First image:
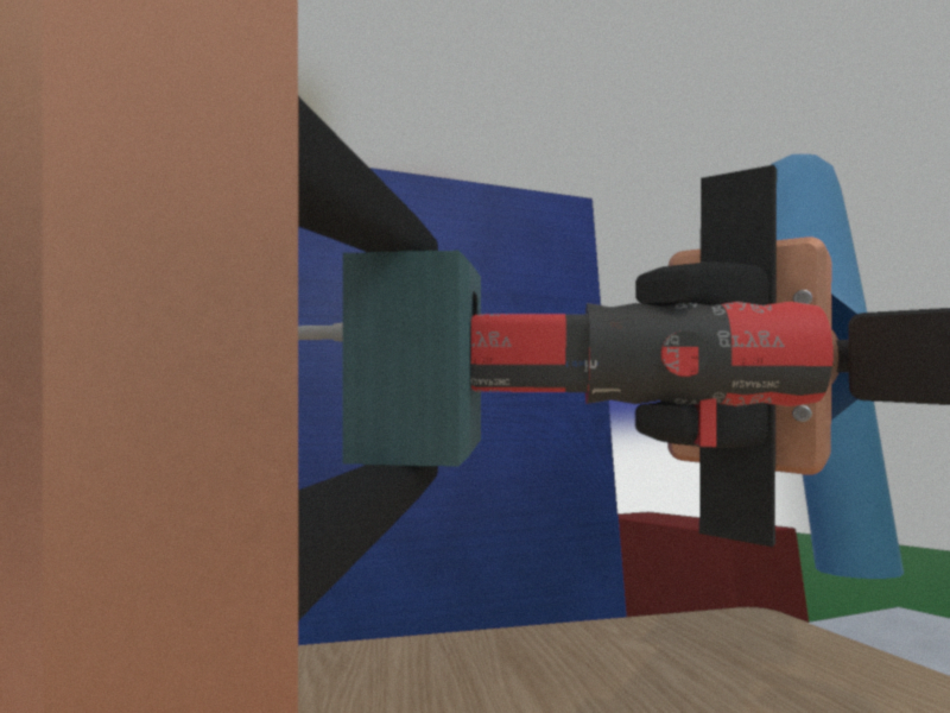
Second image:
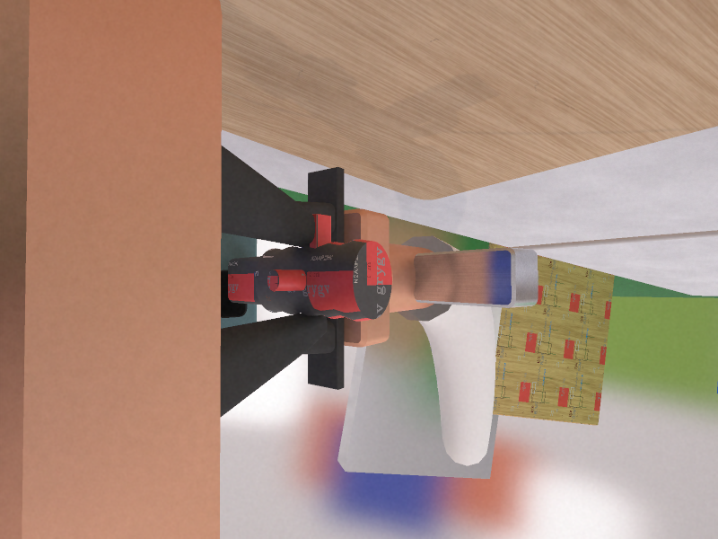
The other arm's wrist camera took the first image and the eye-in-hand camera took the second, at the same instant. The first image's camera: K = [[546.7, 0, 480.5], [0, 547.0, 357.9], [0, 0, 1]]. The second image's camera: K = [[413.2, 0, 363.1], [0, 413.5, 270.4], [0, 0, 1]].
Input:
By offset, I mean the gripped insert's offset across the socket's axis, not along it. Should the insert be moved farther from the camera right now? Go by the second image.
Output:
No
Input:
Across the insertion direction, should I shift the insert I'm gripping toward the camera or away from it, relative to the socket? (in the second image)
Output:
I should shift it toward the camera.
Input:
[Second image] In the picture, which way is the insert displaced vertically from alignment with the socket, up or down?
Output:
Up
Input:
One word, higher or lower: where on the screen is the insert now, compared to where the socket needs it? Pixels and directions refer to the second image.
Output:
higher
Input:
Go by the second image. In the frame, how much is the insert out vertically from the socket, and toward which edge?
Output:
5.0 mm, toward the top edge
